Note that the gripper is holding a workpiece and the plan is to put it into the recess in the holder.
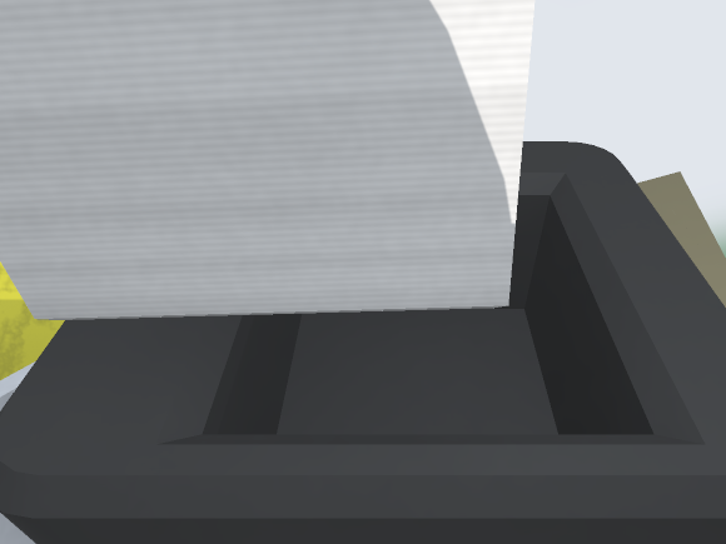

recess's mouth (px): [421, 268]
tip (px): [309, 212]
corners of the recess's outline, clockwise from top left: [280, 180], [553, 180], [663, 418], [194, 418]
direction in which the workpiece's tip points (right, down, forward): [0.05, 0.83, 0.56]
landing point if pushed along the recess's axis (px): [318, 275]
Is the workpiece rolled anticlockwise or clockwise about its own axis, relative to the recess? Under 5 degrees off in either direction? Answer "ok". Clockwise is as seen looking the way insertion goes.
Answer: ok
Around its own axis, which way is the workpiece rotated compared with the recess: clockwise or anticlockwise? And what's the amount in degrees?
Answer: clockwise, 1 degree
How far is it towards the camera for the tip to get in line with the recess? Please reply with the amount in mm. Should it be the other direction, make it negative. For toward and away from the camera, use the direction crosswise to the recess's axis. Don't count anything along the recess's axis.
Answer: -0.4
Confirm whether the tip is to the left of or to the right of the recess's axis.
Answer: left
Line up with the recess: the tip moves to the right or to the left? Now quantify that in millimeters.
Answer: right, 9.7 mm
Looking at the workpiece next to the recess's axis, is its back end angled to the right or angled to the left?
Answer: left
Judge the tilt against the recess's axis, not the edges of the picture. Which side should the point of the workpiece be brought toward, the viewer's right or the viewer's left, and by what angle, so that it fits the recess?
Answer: The viewer's left, 3°
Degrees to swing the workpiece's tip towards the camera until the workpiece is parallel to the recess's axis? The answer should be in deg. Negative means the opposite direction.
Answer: -6
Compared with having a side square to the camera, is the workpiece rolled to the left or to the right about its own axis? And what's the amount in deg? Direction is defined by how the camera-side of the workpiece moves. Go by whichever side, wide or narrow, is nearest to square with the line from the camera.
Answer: left, 14 degrees
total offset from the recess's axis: 9.7 mm
